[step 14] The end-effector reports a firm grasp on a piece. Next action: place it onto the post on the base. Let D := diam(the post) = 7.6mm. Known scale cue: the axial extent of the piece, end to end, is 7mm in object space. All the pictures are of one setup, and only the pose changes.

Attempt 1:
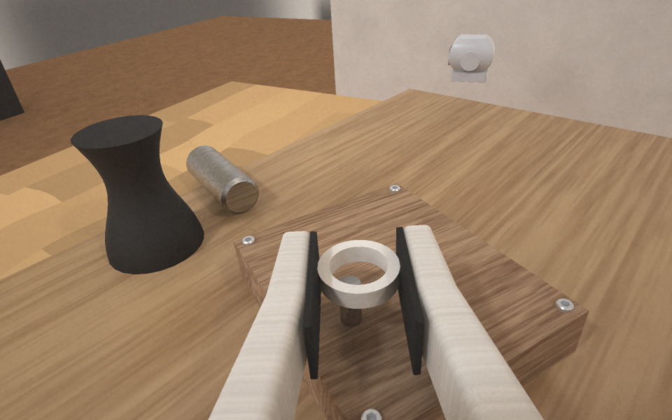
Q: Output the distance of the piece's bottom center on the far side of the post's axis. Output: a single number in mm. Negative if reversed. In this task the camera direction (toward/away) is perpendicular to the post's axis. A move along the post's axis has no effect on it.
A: 1.1

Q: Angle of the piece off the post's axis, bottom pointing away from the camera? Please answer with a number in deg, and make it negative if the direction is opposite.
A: 0

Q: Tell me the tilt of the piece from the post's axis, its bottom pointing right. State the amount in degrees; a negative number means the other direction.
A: 0

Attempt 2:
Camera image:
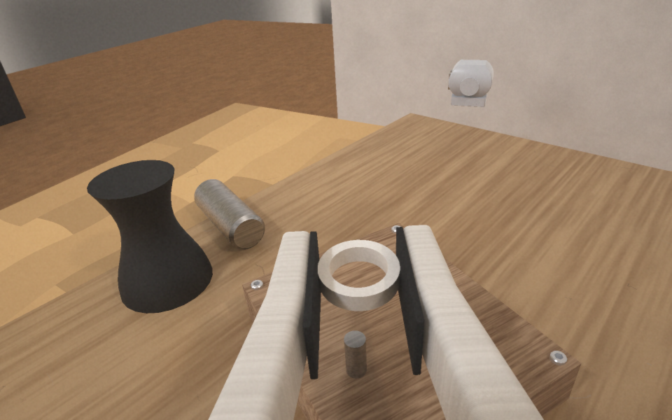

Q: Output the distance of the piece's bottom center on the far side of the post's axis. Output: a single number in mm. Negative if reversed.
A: 5.1

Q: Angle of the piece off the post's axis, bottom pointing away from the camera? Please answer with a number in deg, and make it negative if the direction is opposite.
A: 4

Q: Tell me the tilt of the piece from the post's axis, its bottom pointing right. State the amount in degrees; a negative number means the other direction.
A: 0

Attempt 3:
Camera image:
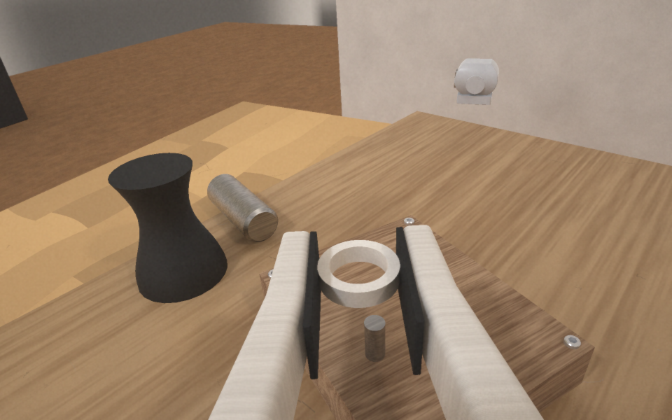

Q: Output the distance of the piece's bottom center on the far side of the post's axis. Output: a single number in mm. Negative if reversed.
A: -1.4

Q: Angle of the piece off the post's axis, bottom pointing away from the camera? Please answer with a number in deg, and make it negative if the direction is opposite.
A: 0

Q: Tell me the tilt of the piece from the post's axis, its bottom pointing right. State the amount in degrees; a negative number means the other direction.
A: 0

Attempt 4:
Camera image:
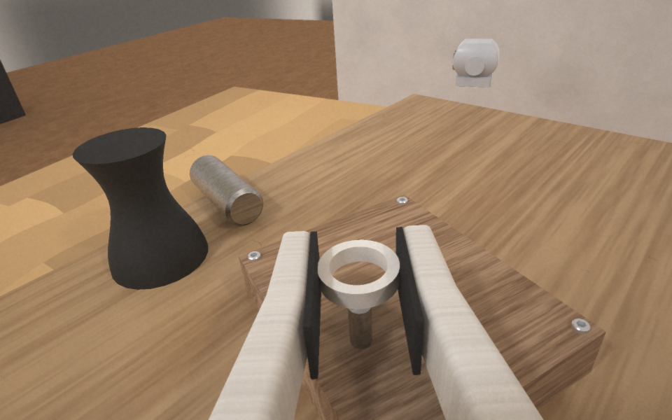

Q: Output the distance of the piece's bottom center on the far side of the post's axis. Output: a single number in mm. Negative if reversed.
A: 7.8

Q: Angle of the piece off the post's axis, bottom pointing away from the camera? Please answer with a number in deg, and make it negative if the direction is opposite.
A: 1

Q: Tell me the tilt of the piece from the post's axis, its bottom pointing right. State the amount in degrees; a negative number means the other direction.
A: 1
